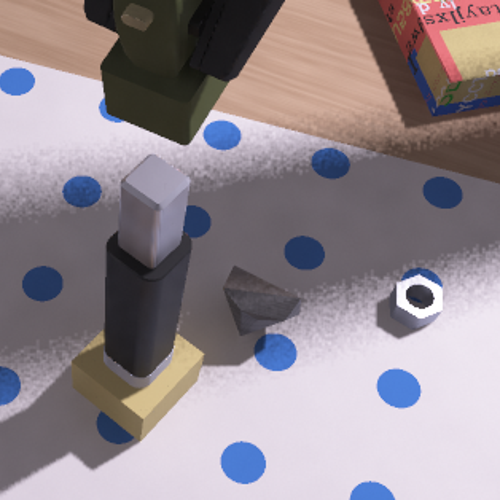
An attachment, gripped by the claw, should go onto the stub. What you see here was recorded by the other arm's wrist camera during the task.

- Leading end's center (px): [168, 94]
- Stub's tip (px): [155, 178]
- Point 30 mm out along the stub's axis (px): [164, 96]
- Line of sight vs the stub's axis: 39°
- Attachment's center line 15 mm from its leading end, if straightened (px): [173, 44]
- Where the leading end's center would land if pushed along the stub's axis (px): [159, 175]
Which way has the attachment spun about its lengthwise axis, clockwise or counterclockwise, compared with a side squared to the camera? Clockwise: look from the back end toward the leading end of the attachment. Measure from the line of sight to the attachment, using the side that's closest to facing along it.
Clockwise
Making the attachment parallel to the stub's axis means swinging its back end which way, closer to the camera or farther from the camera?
Farther
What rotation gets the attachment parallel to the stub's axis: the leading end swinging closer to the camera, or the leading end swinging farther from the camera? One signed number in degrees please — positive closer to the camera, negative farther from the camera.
+5
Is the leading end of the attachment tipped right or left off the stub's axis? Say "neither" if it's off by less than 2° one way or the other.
Right
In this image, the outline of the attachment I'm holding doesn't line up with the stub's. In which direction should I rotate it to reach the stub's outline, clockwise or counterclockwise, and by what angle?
Clockwise, 11°.
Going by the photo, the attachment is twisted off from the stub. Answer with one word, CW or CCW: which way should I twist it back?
CW
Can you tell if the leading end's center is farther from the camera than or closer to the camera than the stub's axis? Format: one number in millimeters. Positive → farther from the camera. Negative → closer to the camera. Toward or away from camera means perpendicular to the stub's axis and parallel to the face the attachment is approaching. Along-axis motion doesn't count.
+1
